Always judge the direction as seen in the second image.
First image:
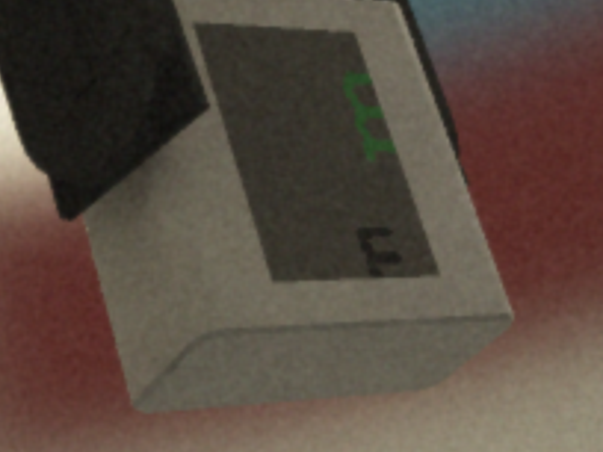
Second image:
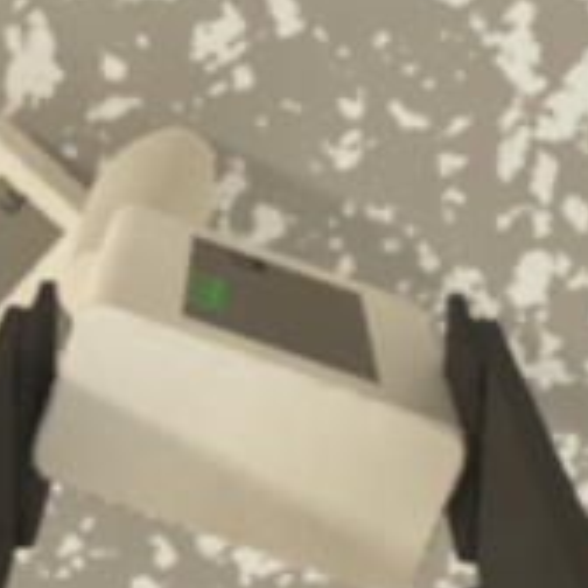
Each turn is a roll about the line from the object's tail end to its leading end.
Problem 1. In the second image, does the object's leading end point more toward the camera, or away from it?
Away
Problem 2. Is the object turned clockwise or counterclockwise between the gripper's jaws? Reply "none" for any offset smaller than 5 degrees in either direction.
Clockwise
